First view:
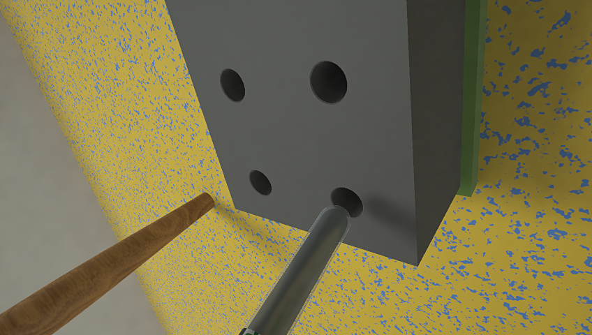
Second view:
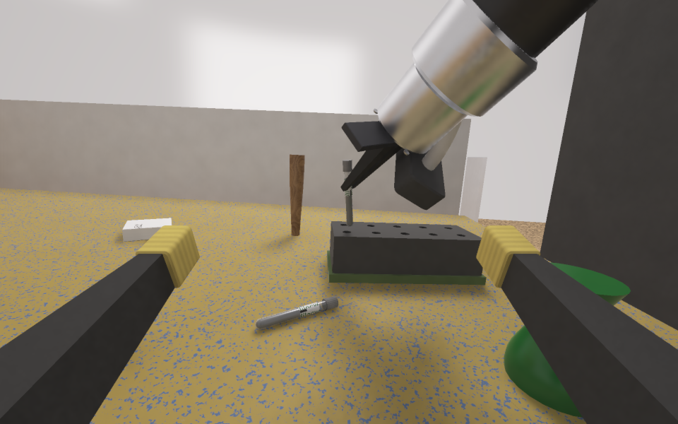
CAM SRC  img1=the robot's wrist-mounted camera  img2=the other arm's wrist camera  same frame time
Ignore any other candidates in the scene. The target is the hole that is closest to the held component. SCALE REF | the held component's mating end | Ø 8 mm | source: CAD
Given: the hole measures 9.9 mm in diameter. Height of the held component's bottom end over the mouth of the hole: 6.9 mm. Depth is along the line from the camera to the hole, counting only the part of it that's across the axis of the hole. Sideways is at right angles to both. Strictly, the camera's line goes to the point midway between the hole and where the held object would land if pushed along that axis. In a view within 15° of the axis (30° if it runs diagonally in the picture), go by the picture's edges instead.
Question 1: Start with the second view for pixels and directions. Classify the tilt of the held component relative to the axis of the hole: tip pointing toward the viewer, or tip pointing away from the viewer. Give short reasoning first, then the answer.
If it were straight, the held component would be seen about 76° from end-on
It's seen about 70° from end-on
Its rear end leans 76 - 70 = 6° toward the viewer, so its tip points away from the viewer
So: Away

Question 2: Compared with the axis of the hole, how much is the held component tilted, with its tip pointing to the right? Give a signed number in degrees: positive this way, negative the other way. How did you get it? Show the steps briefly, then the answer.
Tip at (349, 226)
50 mm back along its center line: (348, 183)
If it were straight, that would be at (352, 182)
The difference has a component of 4.3 px to the left
At about 0.92 px/mm, that's 4.3 / 0.92 = 4.7 mm
Its rear end leans asin(4.7 / 50) = 5° that way, so its tip points to the right
So: +5

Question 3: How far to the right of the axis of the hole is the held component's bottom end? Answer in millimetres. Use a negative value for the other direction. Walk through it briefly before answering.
Tip at (349, 226), hole at (346, 231)
Gap along the axis ≈ 6.9 mm
Pushed straight in, it lands at (349, 232)
Its miss has a component of 2.7 px to the right
Scale that way ≈ 0.88 px/mm
Offset = 2.7 / 0.88 = 3.1 mm
So: +3.1

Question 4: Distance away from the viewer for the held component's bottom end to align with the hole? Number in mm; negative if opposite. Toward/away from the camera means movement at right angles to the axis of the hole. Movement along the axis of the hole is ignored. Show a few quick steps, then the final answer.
The second view: tip at (349, 226), hole at (346, 231)
The first view: tip at (341, 210), hole at (346, 203)
Let g be the gap along the axis, d the offset away from the second view's camera, and s the offset to the right in the second view
s ≈ 3.1 mm
In the second view it looks 6.1 mm out along the axis: 0.97 g + 0.26 d = 6.1
In the first view it looks 0.3 mm across the axis (right is positive): -0.84 d - 0.55 s = 0.3
Solving: g = 6.9 mm, d = -2.4 mm
So: +2.4
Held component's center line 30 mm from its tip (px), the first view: (279, 311)
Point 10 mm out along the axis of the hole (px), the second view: (347, 223)
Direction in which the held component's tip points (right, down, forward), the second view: [0.05, 0.96, 0.29]
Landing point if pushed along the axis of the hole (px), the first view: (354, 196)

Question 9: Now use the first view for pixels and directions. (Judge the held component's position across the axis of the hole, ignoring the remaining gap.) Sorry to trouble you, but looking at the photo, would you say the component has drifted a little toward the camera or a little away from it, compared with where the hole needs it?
toward
